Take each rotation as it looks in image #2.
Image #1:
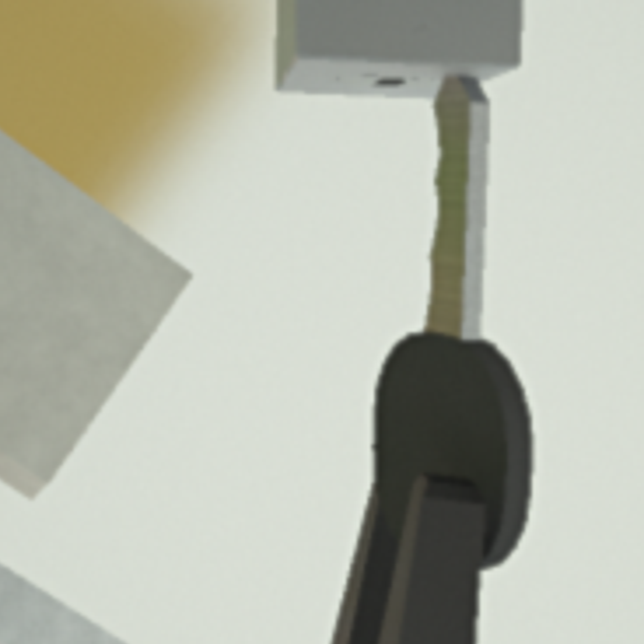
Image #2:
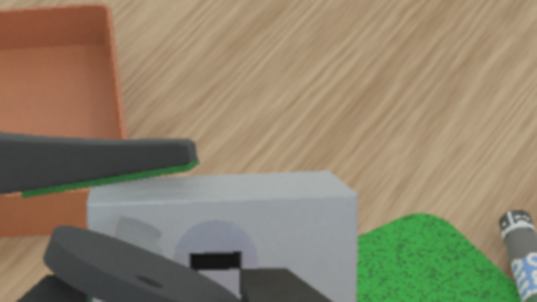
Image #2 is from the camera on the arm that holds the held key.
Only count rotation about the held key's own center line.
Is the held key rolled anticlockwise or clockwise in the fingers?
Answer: clockwise
